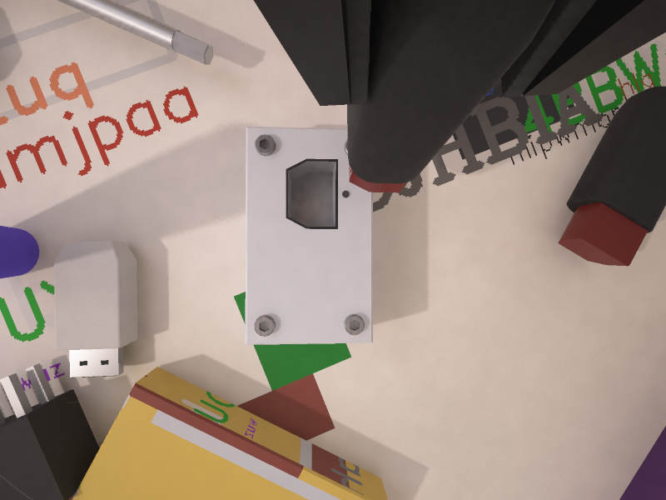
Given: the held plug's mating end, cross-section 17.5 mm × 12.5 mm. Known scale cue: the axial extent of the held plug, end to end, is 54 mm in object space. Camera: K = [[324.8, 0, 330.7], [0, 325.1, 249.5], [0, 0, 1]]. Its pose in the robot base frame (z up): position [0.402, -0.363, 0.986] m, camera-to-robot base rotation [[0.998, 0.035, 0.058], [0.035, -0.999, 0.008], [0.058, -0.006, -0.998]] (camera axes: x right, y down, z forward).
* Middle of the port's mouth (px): [311, 193]

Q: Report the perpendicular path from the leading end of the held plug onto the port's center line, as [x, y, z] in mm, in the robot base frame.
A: [-15.3, -8.0, 0.0]

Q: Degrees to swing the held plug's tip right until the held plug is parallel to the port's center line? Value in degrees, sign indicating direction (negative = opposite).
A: 1

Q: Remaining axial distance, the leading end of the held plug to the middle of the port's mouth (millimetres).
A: Unclear when looking along the axis: roughly 5 to 16 mm. A look from the side would settle it.
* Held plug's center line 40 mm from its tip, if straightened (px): [429, 73]

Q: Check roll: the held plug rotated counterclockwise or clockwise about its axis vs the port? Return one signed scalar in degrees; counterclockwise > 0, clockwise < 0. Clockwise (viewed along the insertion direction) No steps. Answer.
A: 0
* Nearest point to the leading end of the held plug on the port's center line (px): [311, 188]

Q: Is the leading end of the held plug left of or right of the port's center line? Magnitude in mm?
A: Right, 15.6 mm

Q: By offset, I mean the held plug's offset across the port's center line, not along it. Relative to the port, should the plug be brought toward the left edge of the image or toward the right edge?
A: It should be brought toward the left edge.

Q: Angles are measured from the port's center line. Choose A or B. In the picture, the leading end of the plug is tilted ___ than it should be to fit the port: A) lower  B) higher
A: A

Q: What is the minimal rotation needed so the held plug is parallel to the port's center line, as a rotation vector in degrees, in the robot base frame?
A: [9, 0, 0]

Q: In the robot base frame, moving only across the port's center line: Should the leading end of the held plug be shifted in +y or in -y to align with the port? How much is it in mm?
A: -y, 8.0 mm
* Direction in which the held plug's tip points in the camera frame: [-0.07, 0.17, 0.98]

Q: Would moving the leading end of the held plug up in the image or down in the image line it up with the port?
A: Down

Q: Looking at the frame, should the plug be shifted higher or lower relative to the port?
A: Lower
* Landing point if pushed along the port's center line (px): [367, 167]

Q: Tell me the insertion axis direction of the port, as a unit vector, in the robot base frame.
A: [0.00, 0.00, -1.00]
